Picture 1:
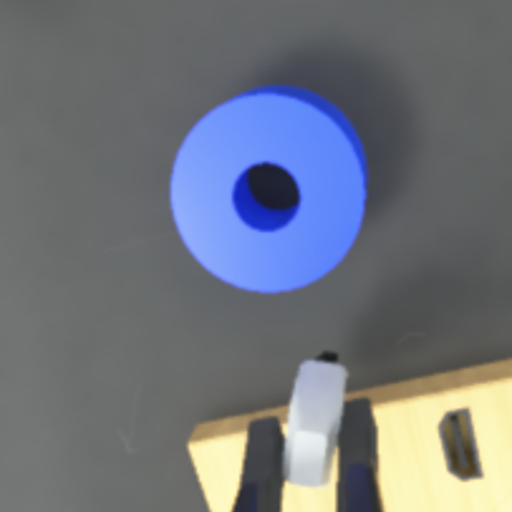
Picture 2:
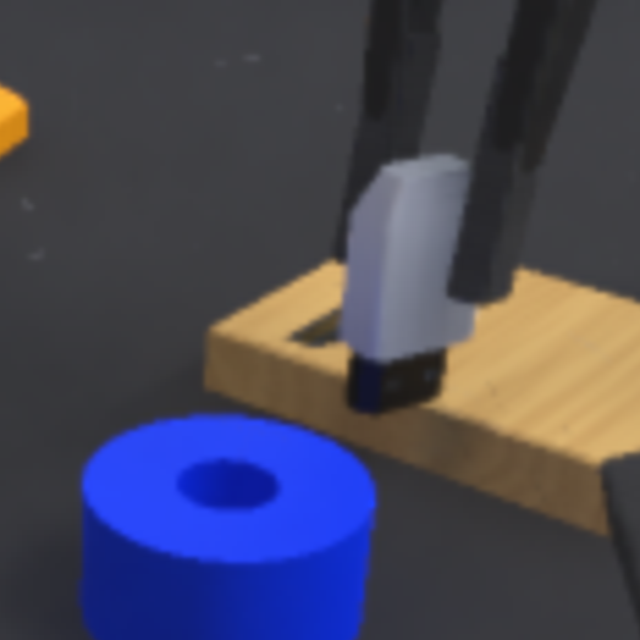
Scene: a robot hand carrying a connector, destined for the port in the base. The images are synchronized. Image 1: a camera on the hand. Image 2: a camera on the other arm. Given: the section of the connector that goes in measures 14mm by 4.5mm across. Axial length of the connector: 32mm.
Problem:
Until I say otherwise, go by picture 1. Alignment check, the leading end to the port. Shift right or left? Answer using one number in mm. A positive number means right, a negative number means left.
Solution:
+27.2

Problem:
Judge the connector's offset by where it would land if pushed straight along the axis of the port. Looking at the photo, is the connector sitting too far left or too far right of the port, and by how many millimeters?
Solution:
Too far left, 27.2 mm

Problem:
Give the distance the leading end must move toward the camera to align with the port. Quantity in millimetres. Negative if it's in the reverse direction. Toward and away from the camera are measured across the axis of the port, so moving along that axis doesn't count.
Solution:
-15.2

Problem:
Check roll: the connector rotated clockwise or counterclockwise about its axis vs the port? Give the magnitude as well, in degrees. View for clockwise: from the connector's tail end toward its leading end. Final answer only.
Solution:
22.2° clockwise

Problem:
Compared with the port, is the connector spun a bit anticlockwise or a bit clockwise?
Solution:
clockwise

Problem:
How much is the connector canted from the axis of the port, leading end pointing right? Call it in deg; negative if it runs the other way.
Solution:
0.0
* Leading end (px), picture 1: [322, 383]
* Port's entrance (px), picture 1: [459, 446]
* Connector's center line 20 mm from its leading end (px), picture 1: [313, 427]
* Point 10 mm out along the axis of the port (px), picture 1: [462, 469]
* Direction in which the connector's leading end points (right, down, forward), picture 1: [0.15, -0.43, 0.89]
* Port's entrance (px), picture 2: [336, 326]
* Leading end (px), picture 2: [397, 401]
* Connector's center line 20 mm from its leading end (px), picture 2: [415, 260]
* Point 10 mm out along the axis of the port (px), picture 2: [342, 263]
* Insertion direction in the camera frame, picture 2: [0.02, 0.84, 0.55]
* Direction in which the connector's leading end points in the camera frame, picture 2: [0.02, 0.84, 0.55]
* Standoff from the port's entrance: 3.7 mm
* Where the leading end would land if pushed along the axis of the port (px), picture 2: [394, 426]
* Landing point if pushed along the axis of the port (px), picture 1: [323, 376]
